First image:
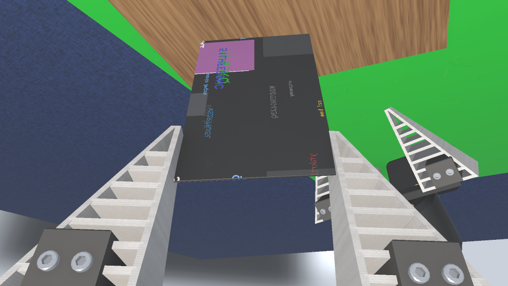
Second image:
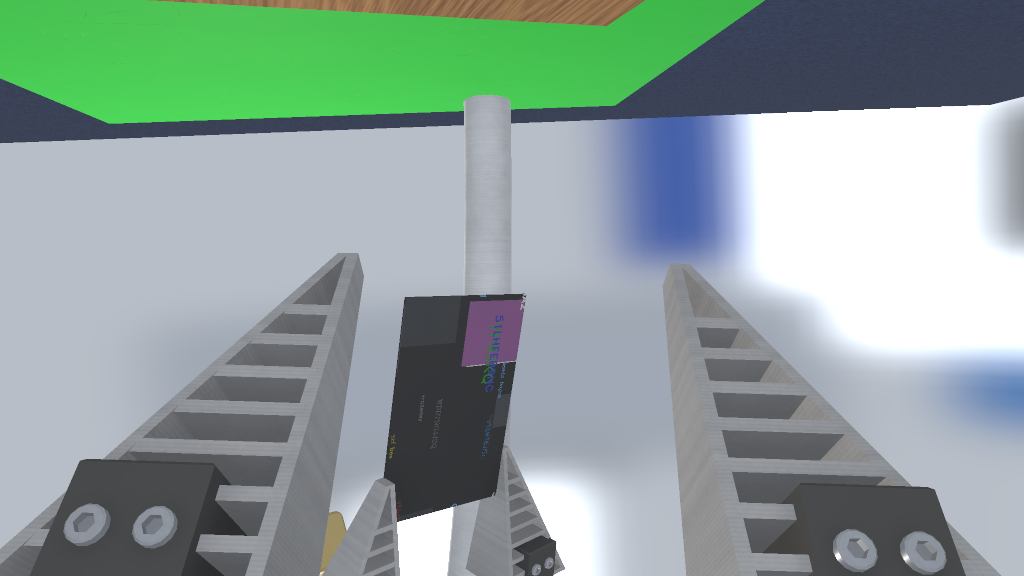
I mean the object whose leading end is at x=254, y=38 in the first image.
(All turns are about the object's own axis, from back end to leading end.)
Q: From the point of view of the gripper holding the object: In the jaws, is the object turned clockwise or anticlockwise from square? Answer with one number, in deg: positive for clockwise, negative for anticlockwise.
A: -6
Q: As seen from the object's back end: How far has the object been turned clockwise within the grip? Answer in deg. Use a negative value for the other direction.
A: -6
